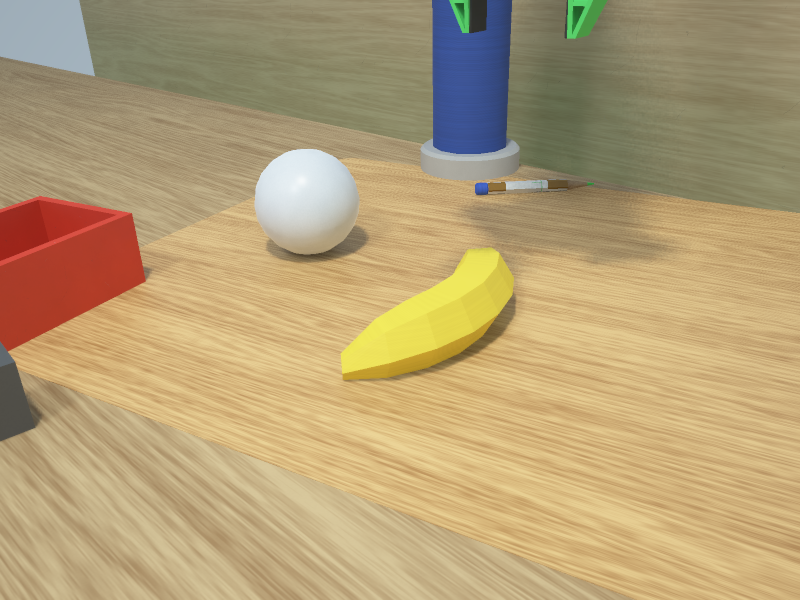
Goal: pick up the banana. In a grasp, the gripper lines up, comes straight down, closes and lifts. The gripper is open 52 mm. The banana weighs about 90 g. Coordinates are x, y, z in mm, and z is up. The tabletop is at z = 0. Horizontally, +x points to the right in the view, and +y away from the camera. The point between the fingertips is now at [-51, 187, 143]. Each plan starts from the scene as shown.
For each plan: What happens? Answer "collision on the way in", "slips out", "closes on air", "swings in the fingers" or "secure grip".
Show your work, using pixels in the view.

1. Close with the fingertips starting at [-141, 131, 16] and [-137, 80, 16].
Open fingertips: [351, 317] and [354, 371]
Their height above the table: 16 mm
Way in: clear.
The fingers overlap it by 5 mm from their tips.
They meet a corner or a slope.
That's too steep for friction to hold.
Answer: slips out

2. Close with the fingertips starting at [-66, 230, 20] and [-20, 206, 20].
Open fingertips: [480, 235] and [561, 247]
Their height above the table: 20 mm
Way in: clear.
Between the pads: nothing. They close 15 mm to the side of it.
Answer: closes on air
